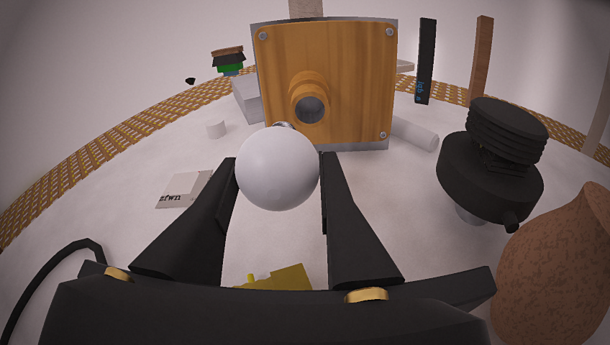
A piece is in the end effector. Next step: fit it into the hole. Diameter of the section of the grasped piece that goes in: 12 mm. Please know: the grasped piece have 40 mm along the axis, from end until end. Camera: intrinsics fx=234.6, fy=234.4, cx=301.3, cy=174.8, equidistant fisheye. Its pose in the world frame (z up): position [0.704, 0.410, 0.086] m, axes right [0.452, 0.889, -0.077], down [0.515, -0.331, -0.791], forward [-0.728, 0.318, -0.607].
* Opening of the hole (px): (309, 110)
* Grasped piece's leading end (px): (282, 134)
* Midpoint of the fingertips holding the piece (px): (279, 162)
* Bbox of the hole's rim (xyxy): [294, 96, 324, 123]
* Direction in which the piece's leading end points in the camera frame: [-0.01, -0.54, 0.84]
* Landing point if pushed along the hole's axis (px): (284, 123)
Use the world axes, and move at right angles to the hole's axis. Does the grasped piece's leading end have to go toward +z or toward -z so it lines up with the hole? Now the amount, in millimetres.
+z, 5.3 mm
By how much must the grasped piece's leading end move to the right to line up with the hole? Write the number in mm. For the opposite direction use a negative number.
+10.8
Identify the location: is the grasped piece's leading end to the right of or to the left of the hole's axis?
Left
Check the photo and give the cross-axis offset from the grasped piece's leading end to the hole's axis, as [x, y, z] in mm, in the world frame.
[5.3, 10.4, 5.3]
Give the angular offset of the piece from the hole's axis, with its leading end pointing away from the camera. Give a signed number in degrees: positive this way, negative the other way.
+5
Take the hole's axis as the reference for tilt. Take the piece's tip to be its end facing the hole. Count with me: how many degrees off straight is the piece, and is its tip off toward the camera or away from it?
5 degrees, away from the camera.
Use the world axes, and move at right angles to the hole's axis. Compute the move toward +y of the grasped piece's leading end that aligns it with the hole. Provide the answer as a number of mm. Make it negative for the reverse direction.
+10.4
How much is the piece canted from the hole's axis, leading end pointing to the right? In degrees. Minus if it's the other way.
-1
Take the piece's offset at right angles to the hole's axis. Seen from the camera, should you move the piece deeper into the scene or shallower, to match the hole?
Shallower
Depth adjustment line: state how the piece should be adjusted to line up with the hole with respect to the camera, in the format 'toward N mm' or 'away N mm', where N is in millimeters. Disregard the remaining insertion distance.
toward 6.8 mm
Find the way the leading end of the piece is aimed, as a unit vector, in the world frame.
[-0.90, 0.43, -0.08]
